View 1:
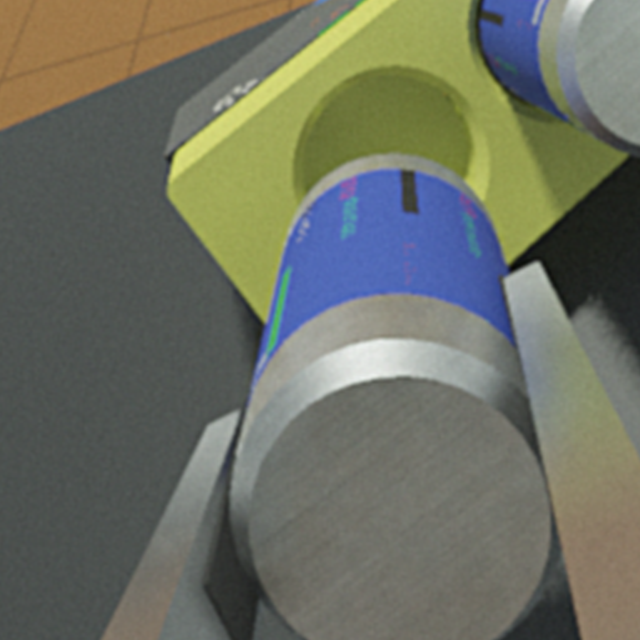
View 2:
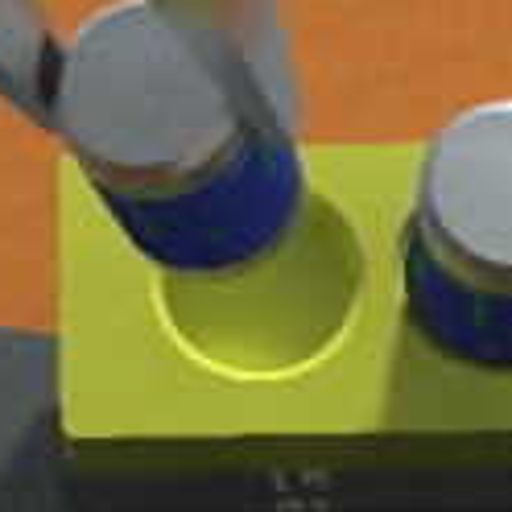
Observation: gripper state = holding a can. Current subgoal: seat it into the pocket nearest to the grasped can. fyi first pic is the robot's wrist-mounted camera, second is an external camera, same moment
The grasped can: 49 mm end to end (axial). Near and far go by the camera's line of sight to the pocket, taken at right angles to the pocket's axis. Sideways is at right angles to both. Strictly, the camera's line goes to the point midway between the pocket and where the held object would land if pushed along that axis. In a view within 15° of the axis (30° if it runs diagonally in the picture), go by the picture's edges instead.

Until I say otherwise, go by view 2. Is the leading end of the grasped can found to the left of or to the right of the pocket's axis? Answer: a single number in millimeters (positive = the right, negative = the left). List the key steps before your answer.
Leading end at [214, 196], pocket at [257, 276]
Gap along the axis ≈ 34.8 mm
Pushed straight in, it lands at [217, 269]
Its miss has a component of 40.6 px to the left
Scale that way ≈ 5.83 px/mm
Offset = 40.6 / 5.83 = 7.0 mm
Answer: -7.0
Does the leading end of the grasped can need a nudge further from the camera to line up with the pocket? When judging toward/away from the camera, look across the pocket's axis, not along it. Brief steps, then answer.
View 2: leading end at [214, 196], pocket at [257, 276]
View 1: leading end at [392, 254], pocket at [392, 167]
Let g be the gap along the axis, d the offset away from view 2's camera, and s the offset to the right in view 2
s ≈ -7.0 mm
In view 2 it looks 13.0 mm out along the axis: 0.34 g + 0.94 d + 0.01 s = 13.0
In view 1 it looks 9.5 mm out along the axis: 0.3 g - 0.95 d - 0.03 s = 9.5
Solving: g = 35.0 mm, d = 1.3 mm
Answer: No
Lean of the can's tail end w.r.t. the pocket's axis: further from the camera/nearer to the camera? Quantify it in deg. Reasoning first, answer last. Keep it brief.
Leading end at [214, 196]
30 mm back along its center line: [173, 128]
If it were straight, that would be at [212, 127]
The difference has a component of 0.7 px further from the camera
At about 5.94 px/mm, that's 0.7 / 5.94 = 0.1 mm
Its tail end leans asin(0.1 / 30) = 0° that way
Answer: 0 degrees
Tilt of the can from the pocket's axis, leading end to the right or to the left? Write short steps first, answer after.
Leading end at [214, 196]
30 mm back along its center line: [173, 128]
If it were straight, that would be at [212, 127]
The difference has a component of 39.3 px to the left
At about 6.38 px/mm, that's 39.3 / 6.38 = 6.2 mm
Its tail end leans asin(6.2 / 30) = 12° that way, so its leading end points to the right
Answer: Right
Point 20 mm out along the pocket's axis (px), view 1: [414, 200]
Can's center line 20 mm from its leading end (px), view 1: [394, 334]
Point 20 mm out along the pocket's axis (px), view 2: [257, 235]
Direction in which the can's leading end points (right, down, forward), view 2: [0.27, 0.46, 0.85]
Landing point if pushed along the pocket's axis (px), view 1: [358, 186]
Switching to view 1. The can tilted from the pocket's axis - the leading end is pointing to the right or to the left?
Right
